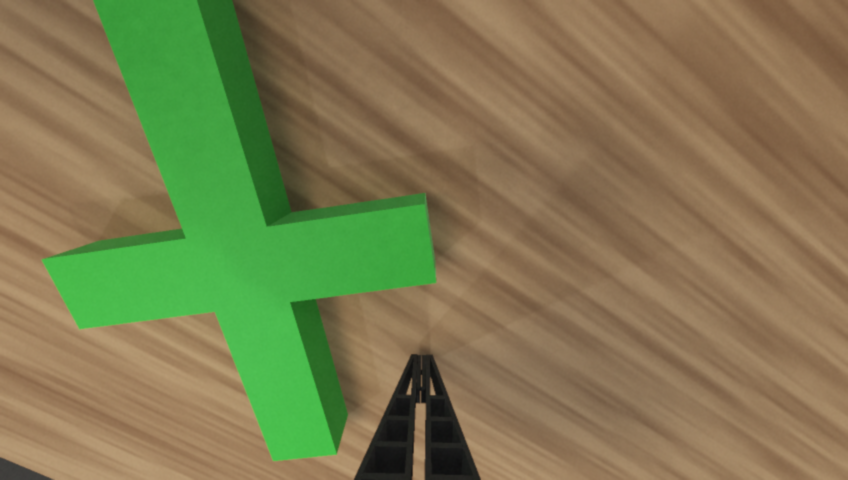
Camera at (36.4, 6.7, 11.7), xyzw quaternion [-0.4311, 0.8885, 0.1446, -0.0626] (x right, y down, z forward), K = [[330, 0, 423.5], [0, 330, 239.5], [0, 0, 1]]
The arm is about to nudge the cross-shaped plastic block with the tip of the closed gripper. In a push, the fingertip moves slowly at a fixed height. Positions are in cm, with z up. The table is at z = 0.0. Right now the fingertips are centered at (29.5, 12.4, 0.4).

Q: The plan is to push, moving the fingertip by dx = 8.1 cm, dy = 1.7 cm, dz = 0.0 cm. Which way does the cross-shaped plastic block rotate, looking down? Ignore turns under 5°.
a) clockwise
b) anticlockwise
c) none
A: c

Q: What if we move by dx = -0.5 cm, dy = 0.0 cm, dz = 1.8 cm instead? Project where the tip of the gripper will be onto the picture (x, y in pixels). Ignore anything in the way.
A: (429, 403)
